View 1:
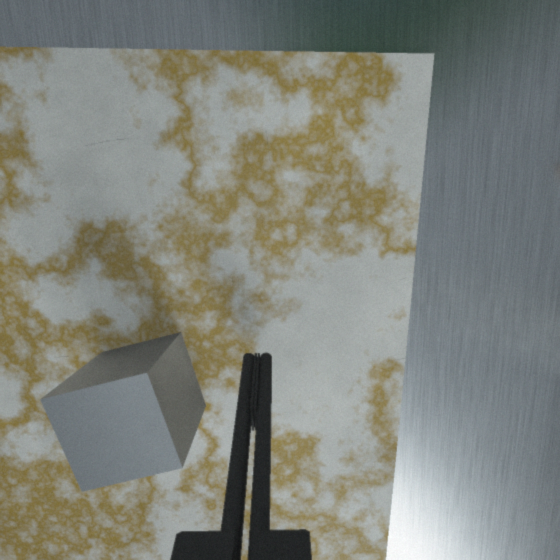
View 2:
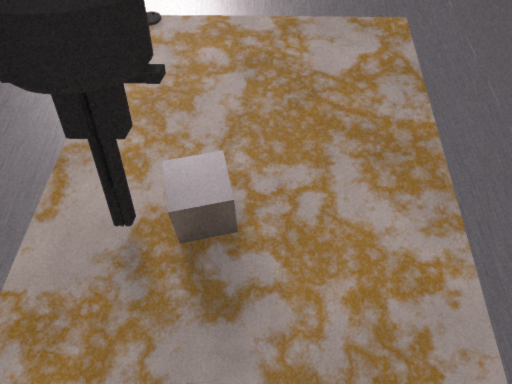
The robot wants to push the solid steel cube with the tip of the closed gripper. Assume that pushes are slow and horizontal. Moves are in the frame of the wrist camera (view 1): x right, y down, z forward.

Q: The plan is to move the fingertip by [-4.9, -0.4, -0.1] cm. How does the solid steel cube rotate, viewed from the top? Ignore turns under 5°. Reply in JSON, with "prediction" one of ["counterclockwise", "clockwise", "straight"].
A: {"prediction": "counterclockwise"}
